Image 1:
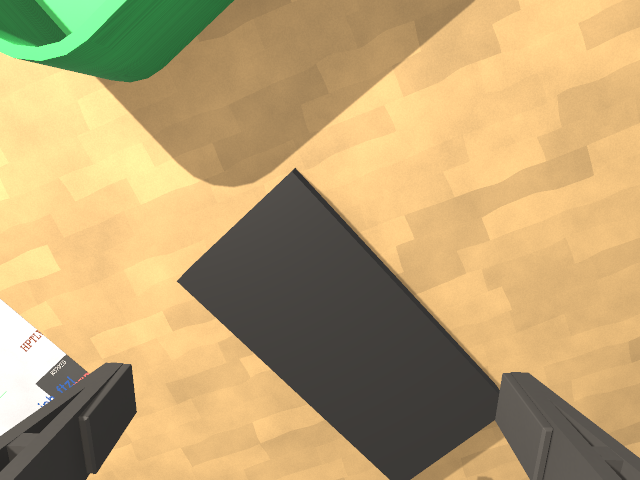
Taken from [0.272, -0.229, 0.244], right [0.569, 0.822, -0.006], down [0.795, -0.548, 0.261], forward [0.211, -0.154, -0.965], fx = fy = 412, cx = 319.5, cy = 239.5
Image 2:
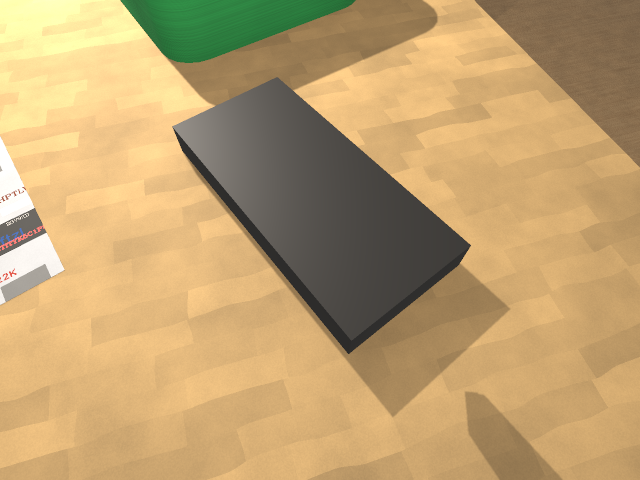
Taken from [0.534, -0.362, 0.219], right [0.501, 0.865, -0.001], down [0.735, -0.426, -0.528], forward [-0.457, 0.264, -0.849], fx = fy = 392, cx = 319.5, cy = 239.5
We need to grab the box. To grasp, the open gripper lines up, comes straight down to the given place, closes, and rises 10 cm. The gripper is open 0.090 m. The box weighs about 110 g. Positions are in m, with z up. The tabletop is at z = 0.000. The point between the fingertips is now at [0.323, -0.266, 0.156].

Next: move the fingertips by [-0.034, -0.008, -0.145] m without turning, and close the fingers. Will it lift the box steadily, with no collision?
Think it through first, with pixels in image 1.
Open fingertips: [196, 199] and [353, 202]
Their height above the table: 0.010 m
Way in: clear.
The fingers overlap it by 0.014 m from their tips.
They meet a corner or a slope.
That's too steep for friction to hold.
Answer: No.
